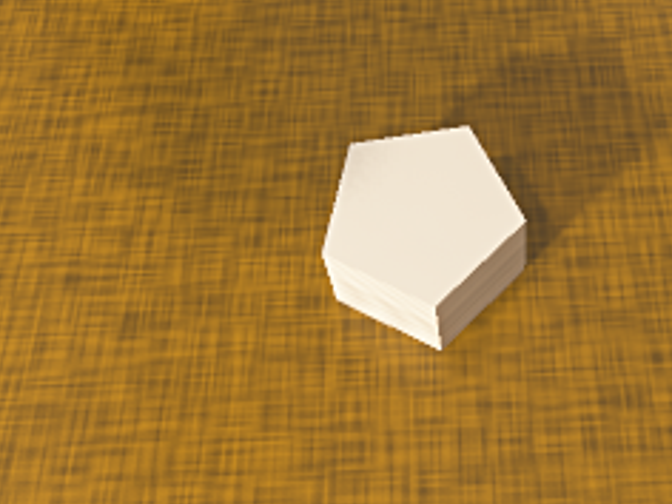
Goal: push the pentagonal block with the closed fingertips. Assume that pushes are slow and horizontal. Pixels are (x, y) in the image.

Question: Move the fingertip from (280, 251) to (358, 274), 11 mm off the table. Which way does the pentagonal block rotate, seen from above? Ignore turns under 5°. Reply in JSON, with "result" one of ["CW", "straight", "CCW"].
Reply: {"result": "CCW"}

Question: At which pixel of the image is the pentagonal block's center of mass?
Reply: (424, 233)
